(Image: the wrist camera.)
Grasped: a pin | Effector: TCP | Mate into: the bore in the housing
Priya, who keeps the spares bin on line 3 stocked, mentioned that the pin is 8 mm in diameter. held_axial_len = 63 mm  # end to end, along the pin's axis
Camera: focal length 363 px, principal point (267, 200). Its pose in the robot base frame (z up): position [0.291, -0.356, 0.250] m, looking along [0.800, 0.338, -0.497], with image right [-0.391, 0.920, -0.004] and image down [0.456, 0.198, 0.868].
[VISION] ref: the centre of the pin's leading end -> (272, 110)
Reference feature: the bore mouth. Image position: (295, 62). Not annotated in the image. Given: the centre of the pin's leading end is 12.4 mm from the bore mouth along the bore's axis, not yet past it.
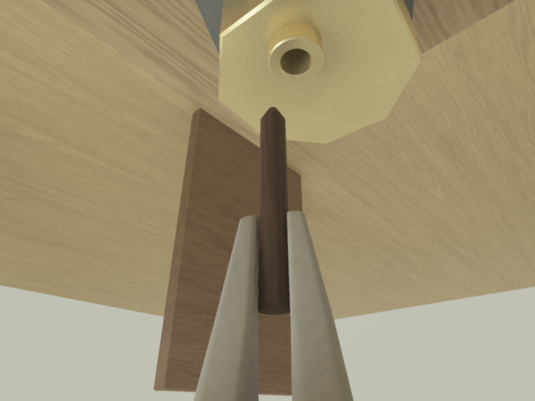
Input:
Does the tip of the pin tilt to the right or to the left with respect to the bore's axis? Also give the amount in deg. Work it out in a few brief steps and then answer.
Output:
Tip at (272, 110)
50 mm back along its center line: (274, 258)
If it were straight, that would be at (273, 257)
The difference has a component of 0.7 px to the right
At about 3.94 px/mm, that's 0.7 / 3.94 = 0.2 mm
Its back end leans asin(0.2 / 50) = 0° that way
Final answer: 0°
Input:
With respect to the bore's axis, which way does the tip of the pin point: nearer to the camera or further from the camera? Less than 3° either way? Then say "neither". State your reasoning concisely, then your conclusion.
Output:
Tip at (272, 110)
50 mm back along its center line: (274, 258)
If it were straight, that would be at (273, 257)
The difference has a component of 1.3 px further from the camera
At about 1.42 px/mm, that's 1.3 / 1.42 = 0.9 mm
Its back end leans asin(0.9 / 50) = 1° that way, so its tip points nearer to the camera
Final answer: neither
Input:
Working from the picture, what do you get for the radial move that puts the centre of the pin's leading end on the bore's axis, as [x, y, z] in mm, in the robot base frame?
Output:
[-10.7, 3.4, 0.0]
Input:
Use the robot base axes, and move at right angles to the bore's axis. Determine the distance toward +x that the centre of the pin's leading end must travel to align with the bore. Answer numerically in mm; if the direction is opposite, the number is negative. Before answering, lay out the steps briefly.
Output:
Move to the right ≈ 7.8 mm, along [-0.45, 0.89, 0.00]
Move further from the camera ≈ -8.1 mm, along [0.89, 0.45, 0.00]
x: 7.8 × -0.45 + -8.1 × 0.89 = -10.7 mm
Final answer: -10.7
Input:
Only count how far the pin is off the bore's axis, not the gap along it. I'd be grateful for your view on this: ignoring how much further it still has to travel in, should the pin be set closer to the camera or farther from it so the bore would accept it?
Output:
closer
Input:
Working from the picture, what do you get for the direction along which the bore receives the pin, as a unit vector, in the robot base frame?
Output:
[0.00, 0.00, -1.00]
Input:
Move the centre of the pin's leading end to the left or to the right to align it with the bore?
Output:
right
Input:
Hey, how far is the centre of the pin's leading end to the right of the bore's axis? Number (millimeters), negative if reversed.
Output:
-7.8
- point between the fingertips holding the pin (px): (272, 217)
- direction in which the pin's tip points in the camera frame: [0.00, -0.88, 0.48]
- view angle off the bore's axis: 39°
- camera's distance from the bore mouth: 12.4 cm
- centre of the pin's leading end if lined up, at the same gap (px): (297, 90)
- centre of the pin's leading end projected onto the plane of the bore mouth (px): (272, 82)
